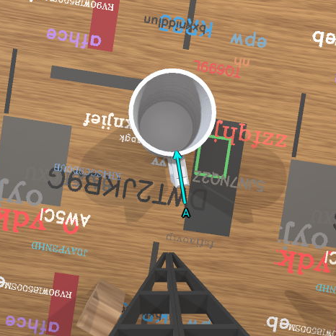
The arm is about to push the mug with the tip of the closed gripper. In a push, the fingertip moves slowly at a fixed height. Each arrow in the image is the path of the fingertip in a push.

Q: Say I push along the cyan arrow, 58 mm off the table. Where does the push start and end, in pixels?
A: From (184, 202) to (176, 152)

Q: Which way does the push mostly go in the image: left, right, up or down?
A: up

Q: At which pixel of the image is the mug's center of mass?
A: (169, 129)

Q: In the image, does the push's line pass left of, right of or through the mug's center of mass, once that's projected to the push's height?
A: Through it

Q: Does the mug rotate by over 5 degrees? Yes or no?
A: No
